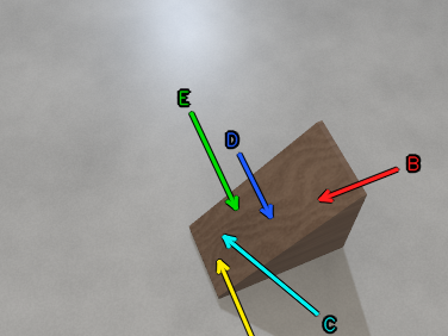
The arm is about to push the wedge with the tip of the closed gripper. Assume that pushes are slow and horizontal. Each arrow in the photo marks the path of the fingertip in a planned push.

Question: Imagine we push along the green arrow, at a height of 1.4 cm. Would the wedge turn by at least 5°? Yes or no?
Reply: Yes
